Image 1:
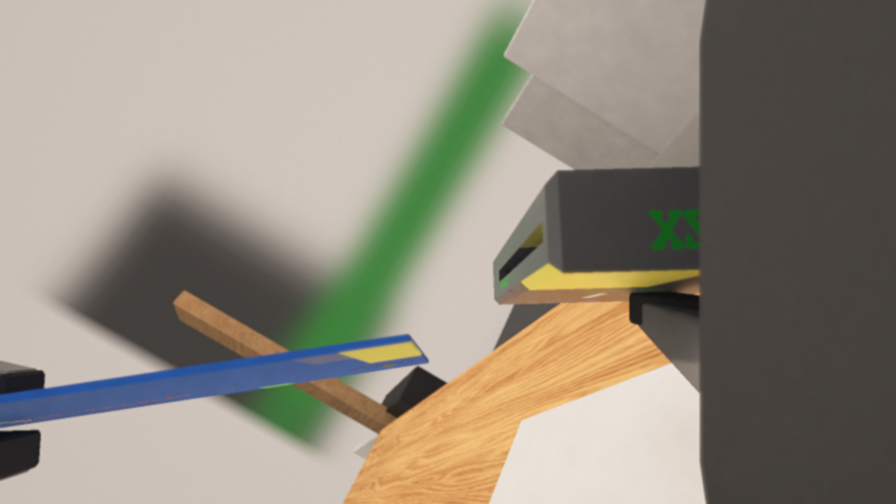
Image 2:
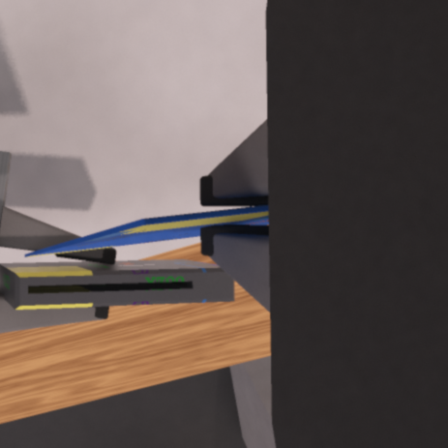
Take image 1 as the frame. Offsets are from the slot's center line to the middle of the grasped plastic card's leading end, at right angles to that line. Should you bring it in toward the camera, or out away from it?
Out away from it
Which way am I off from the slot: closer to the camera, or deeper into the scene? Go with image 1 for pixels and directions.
Closer to the camera.
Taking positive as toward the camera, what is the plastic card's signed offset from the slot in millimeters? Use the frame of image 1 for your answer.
+5.6 mm
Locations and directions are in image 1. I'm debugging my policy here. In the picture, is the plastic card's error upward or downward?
Downward
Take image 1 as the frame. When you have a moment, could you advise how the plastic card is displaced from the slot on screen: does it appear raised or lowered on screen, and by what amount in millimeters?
Lowered, 14.1 mm
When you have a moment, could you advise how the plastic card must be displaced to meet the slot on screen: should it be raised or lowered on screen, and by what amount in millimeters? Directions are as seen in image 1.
Raised, 14.1 mm
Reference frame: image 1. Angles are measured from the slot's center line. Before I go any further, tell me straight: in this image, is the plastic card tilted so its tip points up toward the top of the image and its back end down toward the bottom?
Yes
